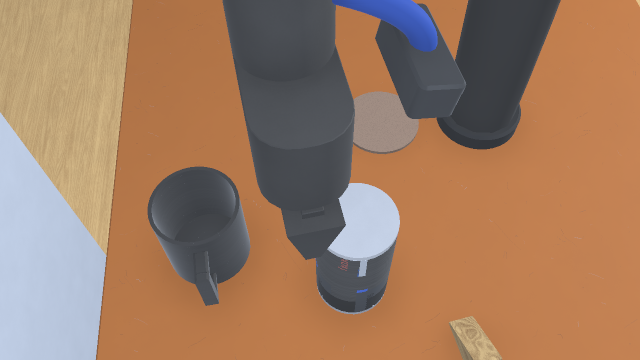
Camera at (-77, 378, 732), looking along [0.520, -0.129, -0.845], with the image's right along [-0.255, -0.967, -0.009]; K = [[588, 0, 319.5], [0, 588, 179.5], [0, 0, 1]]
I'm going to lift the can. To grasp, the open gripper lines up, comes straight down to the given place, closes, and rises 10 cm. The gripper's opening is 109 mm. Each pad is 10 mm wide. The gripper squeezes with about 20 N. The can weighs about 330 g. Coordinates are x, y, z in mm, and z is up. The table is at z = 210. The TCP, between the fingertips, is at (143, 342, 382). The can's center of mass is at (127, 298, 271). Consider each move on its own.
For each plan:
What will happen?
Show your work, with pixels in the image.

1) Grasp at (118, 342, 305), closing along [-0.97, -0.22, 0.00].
Open fingertips: (276, 205) and (339, 317)
Their height above the table: 95 mm
Way in: clear.
Between the pads: nothing. They close 7 mm to the side of it.
Answer: The fingers miss it, and close on air.

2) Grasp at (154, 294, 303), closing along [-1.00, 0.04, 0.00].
Open fingertips: (336, 155) and (368, 266)
Their height above the table: 93 mm
Way in: a finger hits the can at (376, 249).
Answer: A finger hits the can on the way in.

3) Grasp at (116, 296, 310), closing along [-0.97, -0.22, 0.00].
Open fingertips: (329, 191) and (398, 301)
Their height above the table: 100 mm
Way in: clear.
The fingers overlap it by 22 mm from their tips.
Width at the pads: 66 mm
Once gripped, the pads press on it head-on.
Weight: about 330 g
Center of mass: (353, 252), 1 mm horizontally from the middle of where it's gripped
The pads can hold that.
Answer: It's held firmly, and lifts cleanly.
